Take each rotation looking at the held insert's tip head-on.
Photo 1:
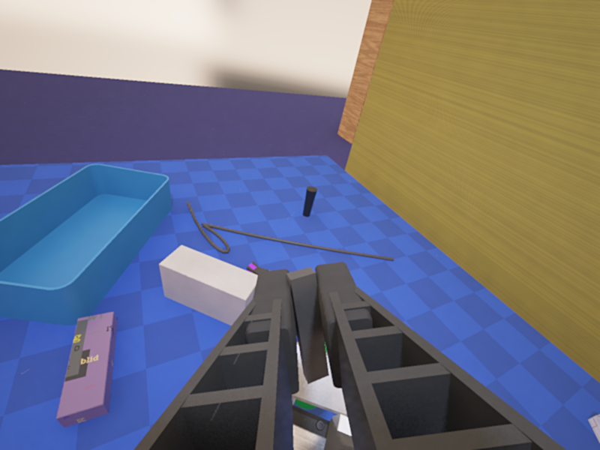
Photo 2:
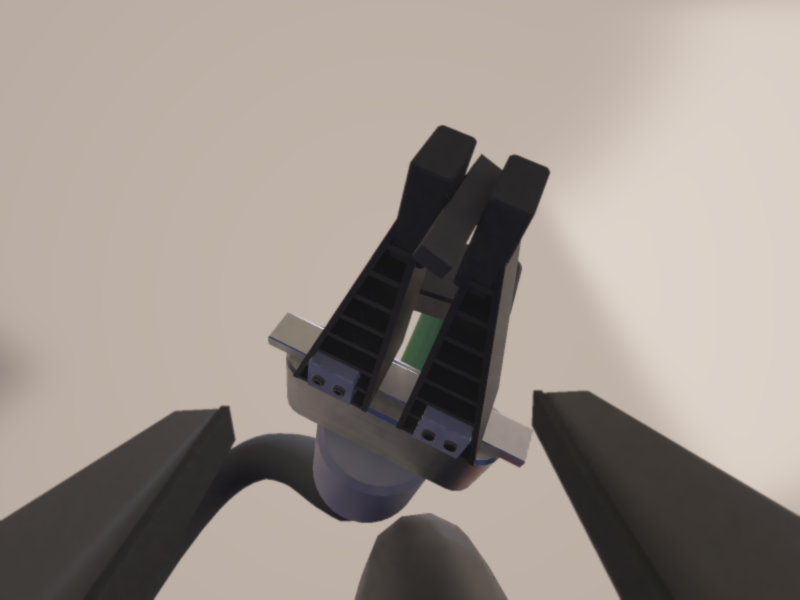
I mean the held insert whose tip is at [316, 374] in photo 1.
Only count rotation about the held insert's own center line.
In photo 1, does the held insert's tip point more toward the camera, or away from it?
away
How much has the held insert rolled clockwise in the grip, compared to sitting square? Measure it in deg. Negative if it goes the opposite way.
16.5
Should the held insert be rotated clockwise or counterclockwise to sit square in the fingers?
counterclockwise
